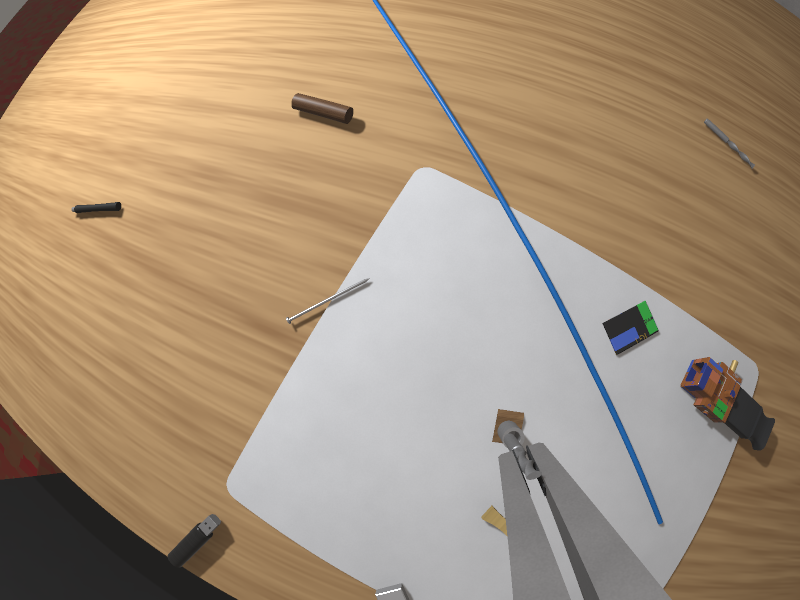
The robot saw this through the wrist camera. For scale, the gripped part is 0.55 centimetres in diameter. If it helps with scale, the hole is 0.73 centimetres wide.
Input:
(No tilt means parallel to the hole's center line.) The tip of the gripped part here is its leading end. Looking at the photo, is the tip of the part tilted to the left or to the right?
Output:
To the right.
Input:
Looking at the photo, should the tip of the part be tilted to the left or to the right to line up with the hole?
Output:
To the left.
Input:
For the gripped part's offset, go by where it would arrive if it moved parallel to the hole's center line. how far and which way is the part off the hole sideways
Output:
5.2 mm left
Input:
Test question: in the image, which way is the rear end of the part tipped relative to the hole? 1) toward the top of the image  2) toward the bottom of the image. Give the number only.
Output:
1
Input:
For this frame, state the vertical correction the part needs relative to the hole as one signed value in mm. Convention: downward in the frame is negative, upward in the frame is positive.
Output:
-4.2 mm
